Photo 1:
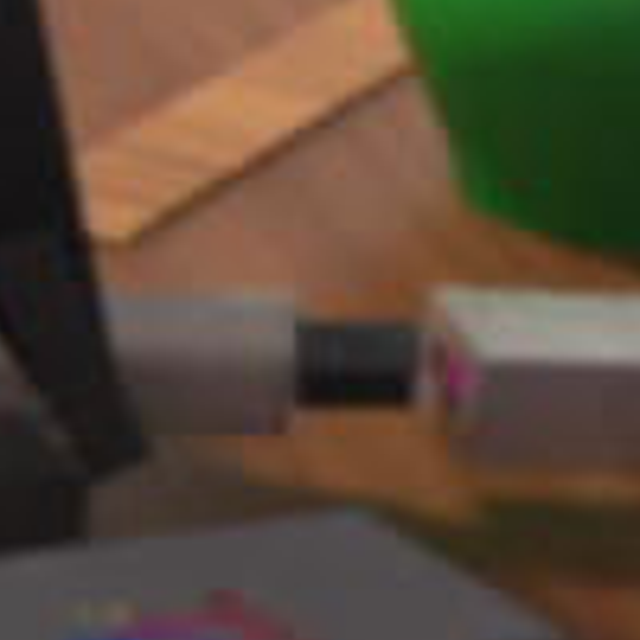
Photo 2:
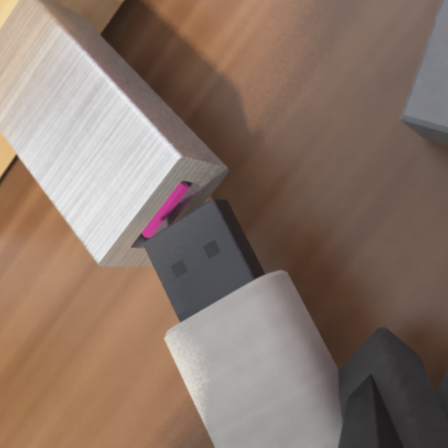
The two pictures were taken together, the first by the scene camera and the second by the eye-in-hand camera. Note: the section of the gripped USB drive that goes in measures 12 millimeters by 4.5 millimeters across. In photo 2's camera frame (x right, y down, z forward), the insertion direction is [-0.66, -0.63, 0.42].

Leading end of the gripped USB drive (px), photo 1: (417, 365)
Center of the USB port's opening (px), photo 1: (446, 375)
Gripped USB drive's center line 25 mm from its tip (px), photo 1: (163, 361)
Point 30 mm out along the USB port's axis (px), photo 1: (151, 363)
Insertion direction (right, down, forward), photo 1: [0.95, 0.01, 0.31]
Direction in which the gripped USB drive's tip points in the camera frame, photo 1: [1.00, 0.02, -0.04]
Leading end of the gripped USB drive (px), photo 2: (184, 220)
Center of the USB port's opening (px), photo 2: (166, 215)
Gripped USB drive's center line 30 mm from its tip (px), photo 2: (289, 430)
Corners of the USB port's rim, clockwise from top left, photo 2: (181, 180), (202, 184), (152, 248), (129, 247)
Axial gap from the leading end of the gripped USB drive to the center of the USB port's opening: 0.0039 m
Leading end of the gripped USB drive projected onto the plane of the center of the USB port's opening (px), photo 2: (168, 201)
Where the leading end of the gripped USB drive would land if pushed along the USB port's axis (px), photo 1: (455, 366)
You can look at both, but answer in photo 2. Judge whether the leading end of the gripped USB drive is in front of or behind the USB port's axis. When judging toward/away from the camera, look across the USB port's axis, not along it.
In front
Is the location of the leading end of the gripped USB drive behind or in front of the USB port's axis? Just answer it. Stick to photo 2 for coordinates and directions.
In front
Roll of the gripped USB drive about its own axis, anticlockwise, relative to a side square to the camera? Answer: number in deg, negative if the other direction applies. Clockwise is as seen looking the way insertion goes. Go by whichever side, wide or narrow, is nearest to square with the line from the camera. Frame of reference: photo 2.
25
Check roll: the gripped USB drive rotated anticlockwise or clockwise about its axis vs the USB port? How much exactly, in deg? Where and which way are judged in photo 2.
Clockwise, 4 degrees
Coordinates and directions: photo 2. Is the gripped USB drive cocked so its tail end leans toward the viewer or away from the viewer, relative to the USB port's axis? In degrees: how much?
Away, 16 degrees
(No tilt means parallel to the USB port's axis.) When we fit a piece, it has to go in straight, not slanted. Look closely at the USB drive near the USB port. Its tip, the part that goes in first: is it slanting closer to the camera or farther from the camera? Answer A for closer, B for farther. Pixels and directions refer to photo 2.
A
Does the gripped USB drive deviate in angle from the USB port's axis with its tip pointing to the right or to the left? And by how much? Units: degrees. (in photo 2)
Right, 14 degrees
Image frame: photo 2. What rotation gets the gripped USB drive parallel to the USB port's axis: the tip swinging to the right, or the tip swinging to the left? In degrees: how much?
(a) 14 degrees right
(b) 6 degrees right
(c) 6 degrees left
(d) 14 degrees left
d
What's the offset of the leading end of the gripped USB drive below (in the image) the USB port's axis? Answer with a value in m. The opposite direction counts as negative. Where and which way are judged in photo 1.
-0.0009
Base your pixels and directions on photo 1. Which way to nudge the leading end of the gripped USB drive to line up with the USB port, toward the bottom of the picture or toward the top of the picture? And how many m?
Down, 0.0009 m
